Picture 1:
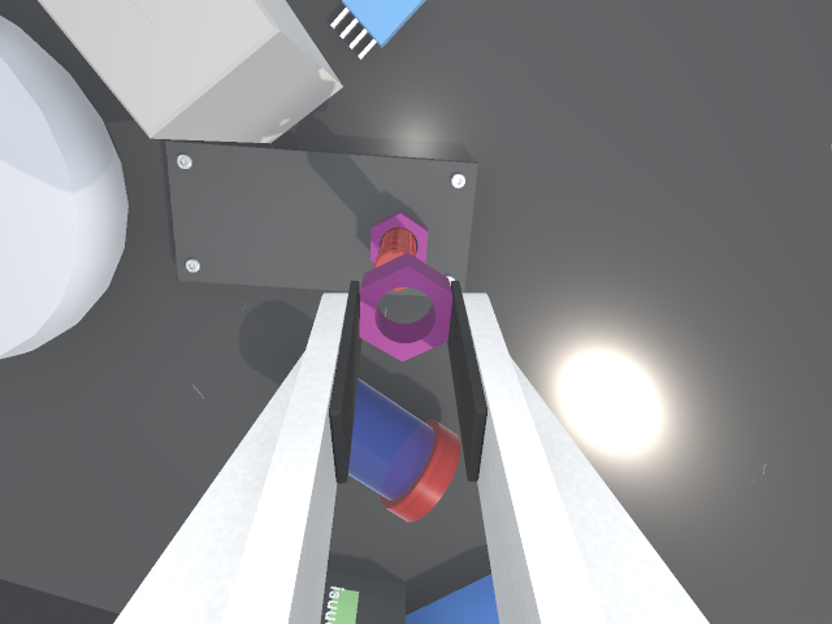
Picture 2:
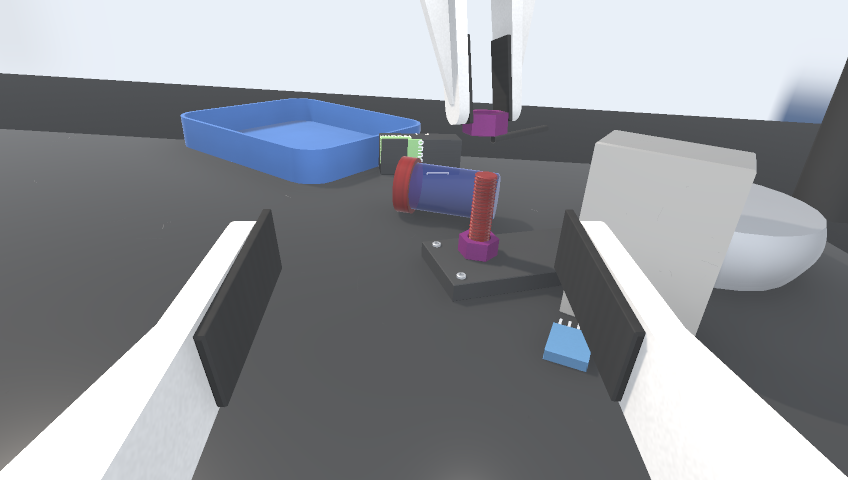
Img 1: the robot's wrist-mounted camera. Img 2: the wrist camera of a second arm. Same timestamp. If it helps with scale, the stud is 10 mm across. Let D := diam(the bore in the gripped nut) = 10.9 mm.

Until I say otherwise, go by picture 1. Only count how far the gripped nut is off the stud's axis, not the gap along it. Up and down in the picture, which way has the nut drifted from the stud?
Down
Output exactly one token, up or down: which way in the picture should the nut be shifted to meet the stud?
up
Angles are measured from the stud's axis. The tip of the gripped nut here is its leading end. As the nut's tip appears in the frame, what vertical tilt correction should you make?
Tip tilted down
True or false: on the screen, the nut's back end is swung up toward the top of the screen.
False
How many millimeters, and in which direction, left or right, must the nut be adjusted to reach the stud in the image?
2 mm, left
